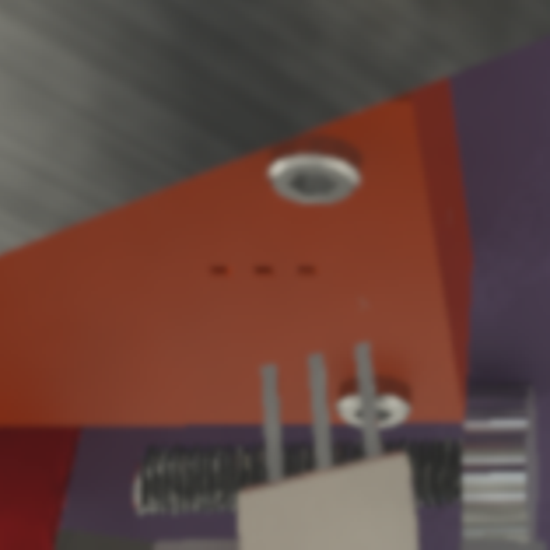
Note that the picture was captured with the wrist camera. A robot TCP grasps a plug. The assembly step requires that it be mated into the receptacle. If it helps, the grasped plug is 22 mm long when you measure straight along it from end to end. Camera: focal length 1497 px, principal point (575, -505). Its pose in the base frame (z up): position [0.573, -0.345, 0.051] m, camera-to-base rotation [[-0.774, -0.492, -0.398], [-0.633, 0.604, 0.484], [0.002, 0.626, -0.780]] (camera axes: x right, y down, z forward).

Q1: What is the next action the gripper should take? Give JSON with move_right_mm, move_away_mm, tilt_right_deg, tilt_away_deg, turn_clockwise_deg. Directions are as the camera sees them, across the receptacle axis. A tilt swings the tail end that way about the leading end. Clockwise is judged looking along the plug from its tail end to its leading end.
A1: {"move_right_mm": -3.6, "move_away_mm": 2.5, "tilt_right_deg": -13, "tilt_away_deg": -2, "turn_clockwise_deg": -1}

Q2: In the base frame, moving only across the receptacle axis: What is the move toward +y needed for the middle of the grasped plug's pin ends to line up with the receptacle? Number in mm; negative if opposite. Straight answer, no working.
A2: 4.0

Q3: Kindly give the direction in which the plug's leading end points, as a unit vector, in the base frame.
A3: [0.21, 0.07, -0.97]

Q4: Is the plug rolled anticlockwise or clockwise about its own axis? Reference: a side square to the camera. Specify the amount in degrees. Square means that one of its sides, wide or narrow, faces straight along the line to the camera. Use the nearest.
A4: 5° anticlockwise

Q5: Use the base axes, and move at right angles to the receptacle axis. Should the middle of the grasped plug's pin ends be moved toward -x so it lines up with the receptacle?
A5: No

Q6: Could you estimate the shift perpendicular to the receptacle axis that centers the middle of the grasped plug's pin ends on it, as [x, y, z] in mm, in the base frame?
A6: [2.0, 4.0, 0.0]

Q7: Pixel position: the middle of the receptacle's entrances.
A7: (262, 271)

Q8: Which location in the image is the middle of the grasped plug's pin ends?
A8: (316, 356)

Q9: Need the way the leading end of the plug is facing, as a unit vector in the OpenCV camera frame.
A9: [-0.21, -0.67, 0.71]

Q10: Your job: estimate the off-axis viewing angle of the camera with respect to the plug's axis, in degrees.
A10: 72

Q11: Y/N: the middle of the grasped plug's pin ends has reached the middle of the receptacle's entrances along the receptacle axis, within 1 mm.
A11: No

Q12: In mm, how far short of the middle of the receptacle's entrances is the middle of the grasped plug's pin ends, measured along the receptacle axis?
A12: 5.4 mm

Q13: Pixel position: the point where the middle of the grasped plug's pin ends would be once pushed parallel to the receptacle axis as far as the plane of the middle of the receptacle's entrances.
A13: (328, 256)
